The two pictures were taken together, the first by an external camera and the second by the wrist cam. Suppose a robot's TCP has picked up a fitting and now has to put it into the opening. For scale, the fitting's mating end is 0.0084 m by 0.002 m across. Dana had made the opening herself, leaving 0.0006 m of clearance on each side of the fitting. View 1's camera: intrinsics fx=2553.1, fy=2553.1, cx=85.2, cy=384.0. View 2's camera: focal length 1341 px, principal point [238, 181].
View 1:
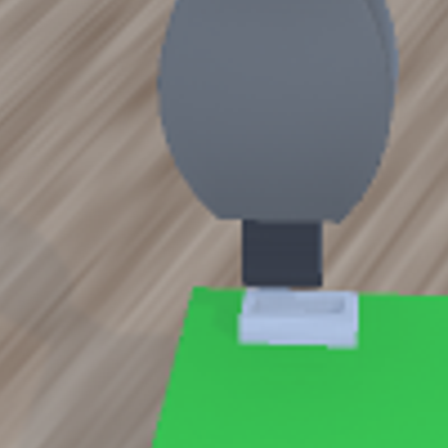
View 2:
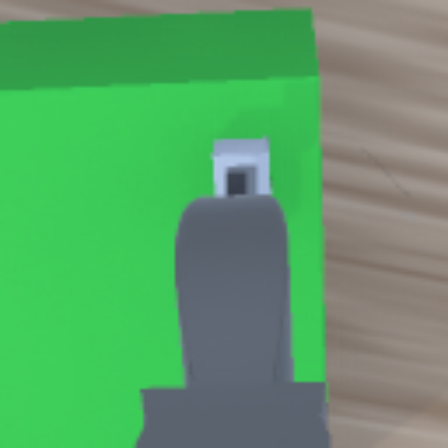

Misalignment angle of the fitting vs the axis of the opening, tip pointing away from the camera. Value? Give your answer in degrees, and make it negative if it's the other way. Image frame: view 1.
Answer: 0
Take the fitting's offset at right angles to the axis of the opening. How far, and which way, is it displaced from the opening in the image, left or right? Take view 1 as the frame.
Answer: 1.7 mm left
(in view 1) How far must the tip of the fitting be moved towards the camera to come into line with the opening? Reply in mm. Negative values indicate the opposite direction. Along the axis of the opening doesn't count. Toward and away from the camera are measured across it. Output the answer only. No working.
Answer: -0.3
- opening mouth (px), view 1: [299, 304]
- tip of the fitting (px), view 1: [283, 284]
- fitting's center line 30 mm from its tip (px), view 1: [277, 27]
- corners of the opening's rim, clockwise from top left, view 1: [256, 295], [345, 298], [343, 313], [253, 310]
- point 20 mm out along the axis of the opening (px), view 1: [296, 138]
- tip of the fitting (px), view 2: [238, 205]
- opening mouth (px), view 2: [243, 204]
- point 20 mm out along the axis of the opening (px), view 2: [243, 317]
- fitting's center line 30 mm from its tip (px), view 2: [238, 392]
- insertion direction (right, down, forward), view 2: [0.00, -0.51, 0.86]
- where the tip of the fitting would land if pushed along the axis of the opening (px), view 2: [238, 191]
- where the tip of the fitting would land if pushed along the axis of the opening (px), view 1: [283, 306]
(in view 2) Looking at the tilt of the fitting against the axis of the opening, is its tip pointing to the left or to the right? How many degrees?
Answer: 0°
